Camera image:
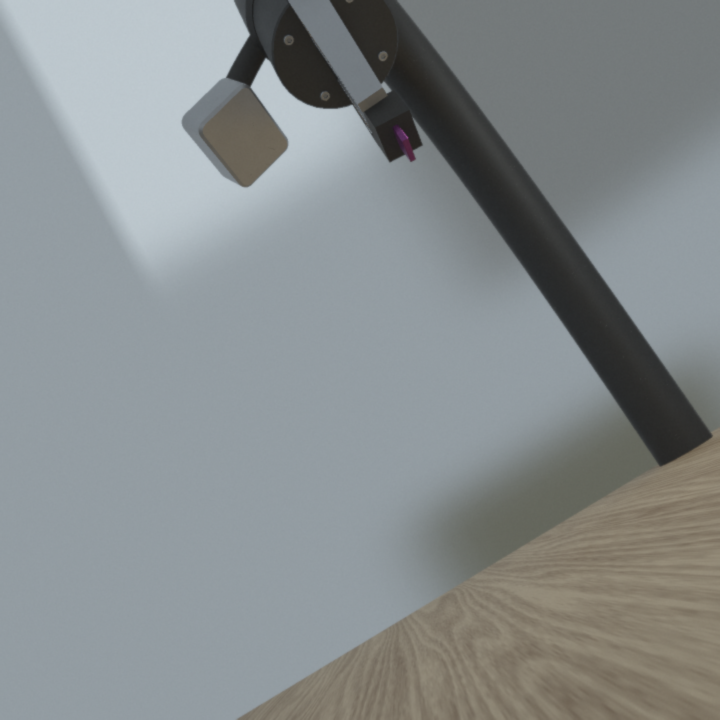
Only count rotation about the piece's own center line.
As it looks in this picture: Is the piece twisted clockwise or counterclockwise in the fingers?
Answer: Clockwise
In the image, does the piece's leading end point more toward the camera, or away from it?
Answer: Toward
